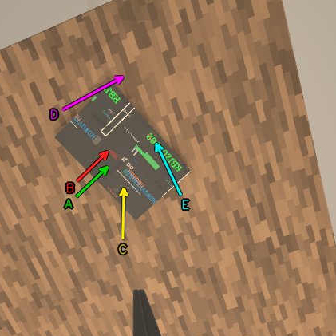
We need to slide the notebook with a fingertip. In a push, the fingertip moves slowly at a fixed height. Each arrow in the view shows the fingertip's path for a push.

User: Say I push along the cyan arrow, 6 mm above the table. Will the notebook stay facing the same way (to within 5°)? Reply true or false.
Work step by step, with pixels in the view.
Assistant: The push goes from [180, 194] to [156, 144].
In the view, it goes mostly up.
The center of mass is at [123, 154].
The push's line passes right of the center of mass.
Pushing up, right of the center of mass, turns it counterclockwise.
Answer: false
